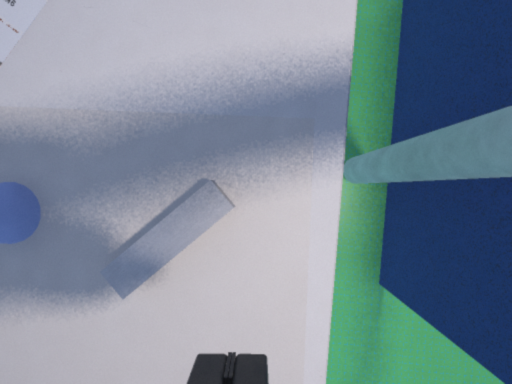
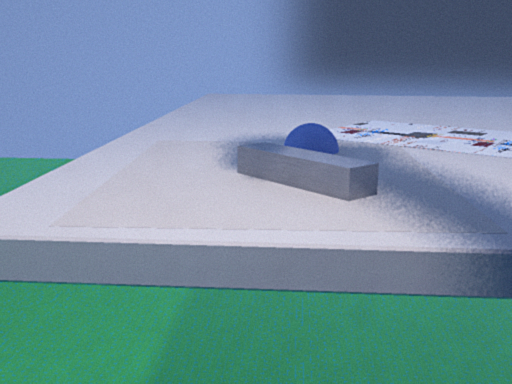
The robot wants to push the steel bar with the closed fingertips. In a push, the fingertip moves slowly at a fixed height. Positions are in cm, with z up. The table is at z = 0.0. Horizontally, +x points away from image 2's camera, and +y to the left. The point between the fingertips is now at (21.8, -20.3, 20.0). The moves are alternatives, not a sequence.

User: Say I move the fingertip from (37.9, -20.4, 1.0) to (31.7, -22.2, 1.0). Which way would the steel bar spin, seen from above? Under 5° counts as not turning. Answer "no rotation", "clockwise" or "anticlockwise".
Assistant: anticlockwise

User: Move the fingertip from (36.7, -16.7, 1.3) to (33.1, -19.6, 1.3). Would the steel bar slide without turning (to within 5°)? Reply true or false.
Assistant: true

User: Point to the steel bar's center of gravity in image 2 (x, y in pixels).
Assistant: (302, 168)

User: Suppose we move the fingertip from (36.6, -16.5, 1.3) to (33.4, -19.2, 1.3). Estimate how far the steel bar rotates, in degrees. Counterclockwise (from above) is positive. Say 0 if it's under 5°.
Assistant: 0

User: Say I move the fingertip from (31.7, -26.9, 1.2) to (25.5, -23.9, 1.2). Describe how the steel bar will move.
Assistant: It slides, and turns clockwise by about 35° (seen from above).

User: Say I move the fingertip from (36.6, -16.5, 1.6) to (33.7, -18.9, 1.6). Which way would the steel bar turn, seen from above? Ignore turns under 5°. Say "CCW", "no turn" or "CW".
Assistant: no turn

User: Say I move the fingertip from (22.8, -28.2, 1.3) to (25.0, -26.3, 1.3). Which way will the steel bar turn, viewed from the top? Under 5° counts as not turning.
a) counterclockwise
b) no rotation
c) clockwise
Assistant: b
